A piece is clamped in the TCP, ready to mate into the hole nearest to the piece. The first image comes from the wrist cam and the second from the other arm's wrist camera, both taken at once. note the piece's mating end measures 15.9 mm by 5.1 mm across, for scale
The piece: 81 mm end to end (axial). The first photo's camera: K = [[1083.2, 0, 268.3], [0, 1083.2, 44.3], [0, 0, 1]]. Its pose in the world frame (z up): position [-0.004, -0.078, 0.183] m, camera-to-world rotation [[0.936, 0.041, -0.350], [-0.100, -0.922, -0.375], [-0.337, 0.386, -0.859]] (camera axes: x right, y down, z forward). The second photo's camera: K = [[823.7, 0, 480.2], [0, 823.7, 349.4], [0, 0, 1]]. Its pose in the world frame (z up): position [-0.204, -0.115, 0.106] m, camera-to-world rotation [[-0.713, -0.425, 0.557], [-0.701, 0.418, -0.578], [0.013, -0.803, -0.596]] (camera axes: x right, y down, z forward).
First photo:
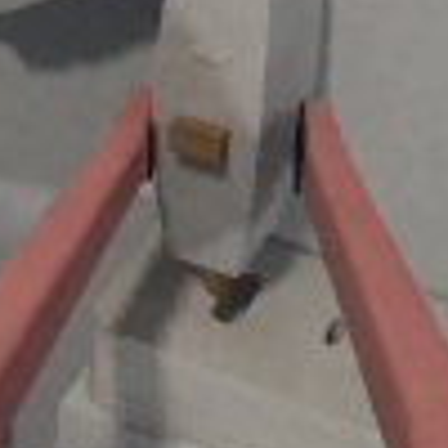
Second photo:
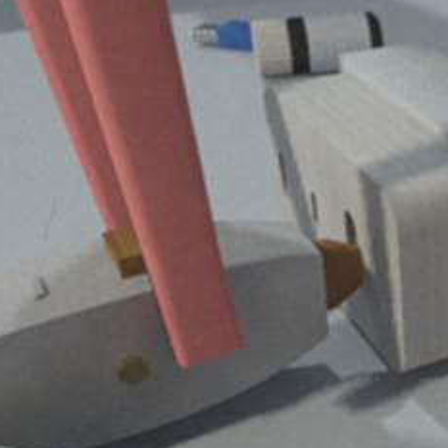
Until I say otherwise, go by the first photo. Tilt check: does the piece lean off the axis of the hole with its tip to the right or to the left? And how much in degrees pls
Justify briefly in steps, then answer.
Tip at [221, 283]
50 mm back along its center line: [240, 60]
If it were straight, that would be at [256, 63]
The difference has a component of 16.4 px to the left
At about 5.62 px/mm, that's 16.4 / 5.62 = 2.9 mm
Its back end leans asin(2.9 / 50) = 3° that way, so its tip points to the right
So: right, 3°
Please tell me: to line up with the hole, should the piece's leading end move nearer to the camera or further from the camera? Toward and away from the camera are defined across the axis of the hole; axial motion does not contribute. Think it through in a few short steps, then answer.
The first photo: tip at [221, 283], hole at [237, 295]
The second photo: tip at [359, 265], hole at [351, 249]
Let g be the gap along the axis, d the offset away from the first photo's camera, and s the offset to the right in the first photo
s ≈ -3.6 mm
In the first photo it looks 1.8 mm out along the axis: 0.77 g + 0.64 d + 0.01 s = 1.8
In the second photo it looks 3.5 mm across the axis (down is positive): 0.96 d - 0.27 s = 3.5
Solving: g = 0.2 mm, d = 2.6 mm
So: nearer
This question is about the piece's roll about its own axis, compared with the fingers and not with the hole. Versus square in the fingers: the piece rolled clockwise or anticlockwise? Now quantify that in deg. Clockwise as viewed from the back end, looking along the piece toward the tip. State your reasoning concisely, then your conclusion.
Across its tip, its midline runs from [214, 280] to [227, 285]
Square in the fingers, that would run from [213, 282] to [228, 283]
So it's rolled about 22° clockwise
So: clockwise, 22°
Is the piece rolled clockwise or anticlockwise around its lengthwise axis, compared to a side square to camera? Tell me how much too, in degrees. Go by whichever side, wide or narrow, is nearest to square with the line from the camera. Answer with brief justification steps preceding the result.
Across its tip, its midline runs from [214, 280] to [227, 285]
Square to the camera, that would run from [213, 282] to [228, 283]
So it's rolled about 22° clockwise
So: clockwise, 22°
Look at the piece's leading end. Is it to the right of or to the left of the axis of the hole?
left
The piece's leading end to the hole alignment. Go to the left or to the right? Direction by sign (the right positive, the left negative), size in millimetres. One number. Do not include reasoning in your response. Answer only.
3.6
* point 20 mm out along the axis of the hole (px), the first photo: [251, 213]
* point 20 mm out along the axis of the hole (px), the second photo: [256, 274]
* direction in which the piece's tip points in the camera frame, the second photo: [0.83, -0.31, 0.46]
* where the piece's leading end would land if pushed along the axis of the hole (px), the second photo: [360, 264]
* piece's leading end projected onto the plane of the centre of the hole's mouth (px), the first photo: [221, 283]
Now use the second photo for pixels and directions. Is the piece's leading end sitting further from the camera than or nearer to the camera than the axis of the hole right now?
nearer
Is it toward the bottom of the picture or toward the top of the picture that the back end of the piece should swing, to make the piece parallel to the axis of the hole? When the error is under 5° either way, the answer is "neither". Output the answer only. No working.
neither
